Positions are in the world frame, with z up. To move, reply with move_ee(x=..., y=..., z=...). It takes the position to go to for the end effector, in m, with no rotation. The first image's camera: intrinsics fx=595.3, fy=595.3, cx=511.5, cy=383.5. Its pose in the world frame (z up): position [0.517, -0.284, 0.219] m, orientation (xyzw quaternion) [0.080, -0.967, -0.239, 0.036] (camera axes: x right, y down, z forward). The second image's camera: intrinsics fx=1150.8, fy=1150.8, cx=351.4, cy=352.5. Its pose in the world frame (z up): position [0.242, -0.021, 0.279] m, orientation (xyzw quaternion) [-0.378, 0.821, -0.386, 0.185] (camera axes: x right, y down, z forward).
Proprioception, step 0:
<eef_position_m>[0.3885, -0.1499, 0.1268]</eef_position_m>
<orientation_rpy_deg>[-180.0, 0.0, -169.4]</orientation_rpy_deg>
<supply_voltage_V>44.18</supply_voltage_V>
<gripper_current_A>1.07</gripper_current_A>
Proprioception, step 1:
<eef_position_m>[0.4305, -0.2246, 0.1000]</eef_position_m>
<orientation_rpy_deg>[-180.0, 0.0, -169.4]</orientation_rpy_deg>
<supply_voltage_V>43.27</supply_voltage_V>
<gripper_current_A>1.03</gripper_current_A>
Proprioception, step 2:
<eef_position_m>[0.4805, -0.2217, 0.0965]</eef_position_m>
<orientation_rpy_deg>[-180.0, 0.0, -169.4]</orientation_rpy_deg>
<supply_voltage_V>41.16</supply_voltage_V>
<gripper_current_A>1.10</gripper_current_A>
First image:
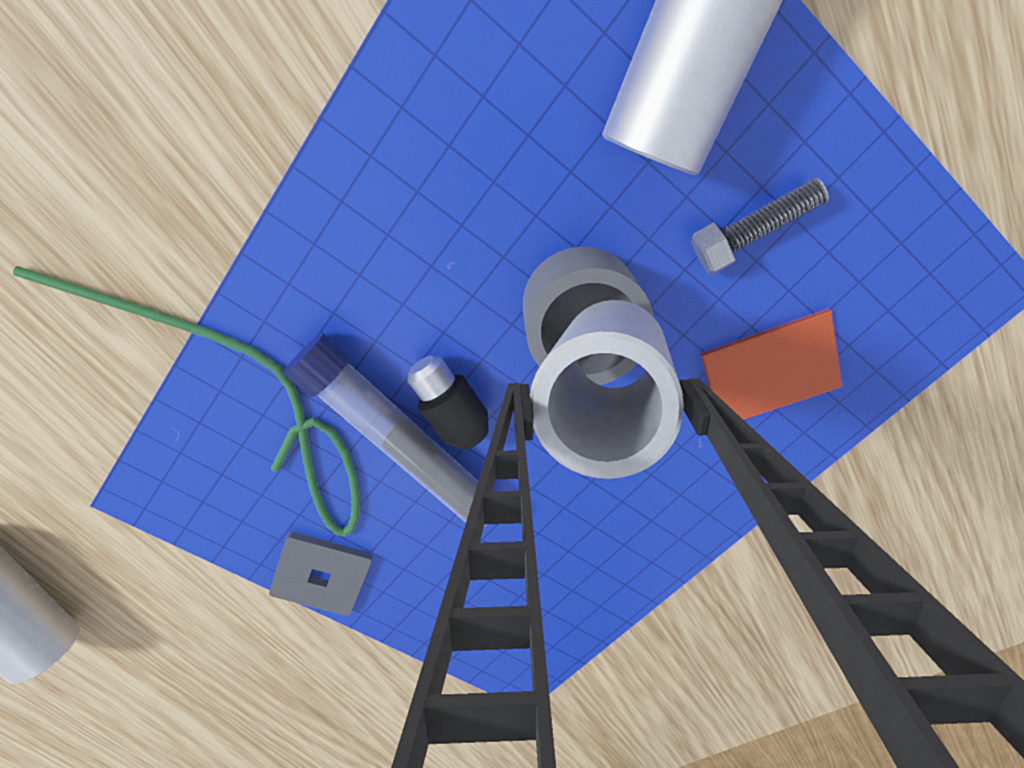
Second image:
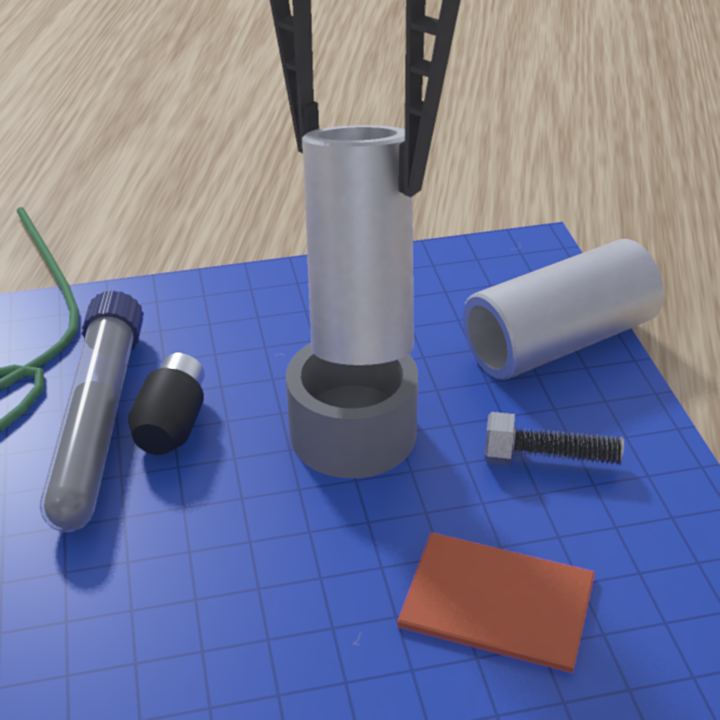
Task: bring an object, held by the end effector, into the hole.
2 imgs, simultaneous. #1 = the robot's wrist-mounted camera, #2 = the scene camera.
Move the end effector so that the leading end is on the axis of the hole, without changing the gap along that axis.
move_ee(x=0.4862, y=-0.2217, z=0.0965)
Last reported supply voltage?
41.16 V
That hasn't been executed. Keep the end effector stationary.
move_ee(x=0.4805, y=-0.2217, z=0.0965)
